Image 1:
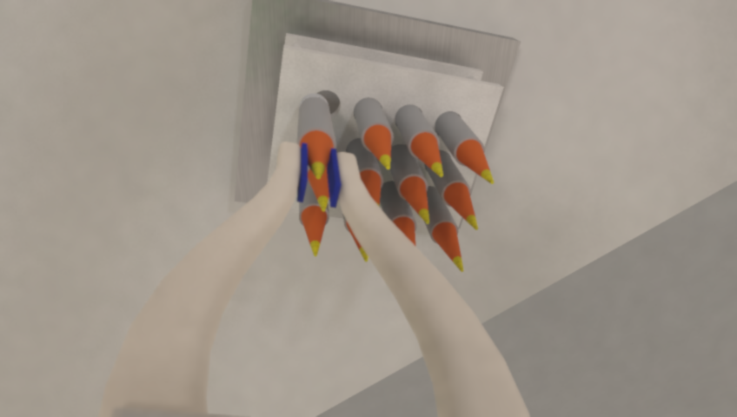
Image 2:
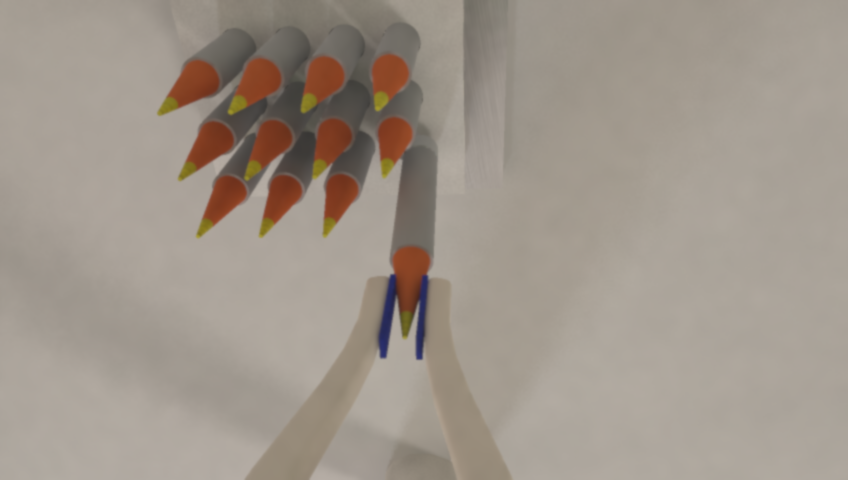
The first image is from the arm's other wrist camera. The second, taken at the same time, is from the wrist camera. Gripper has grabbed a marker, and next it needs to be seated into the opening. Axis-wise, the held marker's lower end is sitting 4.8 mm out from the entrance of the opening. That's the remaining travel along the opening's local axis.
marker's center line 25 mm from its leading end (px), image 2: (418, 185)
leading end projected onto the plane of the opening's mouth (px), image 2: (422, 143)
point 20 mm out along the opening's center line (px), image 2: (403, 168)
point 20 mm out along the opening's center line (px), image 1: (327, 118)
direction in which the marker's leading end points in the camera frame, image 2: [0.04, -0.63, 0.77]
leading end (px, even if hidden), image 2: (421, 148)
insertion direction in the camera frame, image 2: [0.06, -0.55, 0.83]
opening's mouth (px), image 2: (408, 145)

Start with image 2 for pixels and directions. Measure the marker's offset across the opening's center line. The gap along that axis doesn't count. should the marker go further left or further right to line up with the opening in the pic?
further left

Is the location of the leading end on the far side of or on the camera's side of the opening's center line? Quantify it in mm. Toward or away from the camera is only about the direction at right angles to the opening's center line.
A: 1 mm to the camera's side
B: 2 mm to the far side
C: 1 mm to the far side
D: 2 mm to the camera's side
D
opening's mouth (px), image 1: (325, 104)
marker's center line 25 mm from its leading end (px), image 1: (314, 120)
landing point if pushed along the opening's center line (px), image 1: (313, 104)
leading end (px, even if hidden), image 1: (313, 107)

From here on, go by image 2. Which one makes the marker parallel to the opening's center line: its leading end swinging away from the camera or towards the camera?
away

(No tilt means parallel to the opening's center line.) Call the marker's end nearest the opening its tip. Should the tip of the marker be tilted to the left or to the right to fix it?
The tip should be tilted to the right.

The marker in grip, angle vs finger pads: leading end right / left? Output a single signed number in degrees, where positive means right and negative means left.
-1
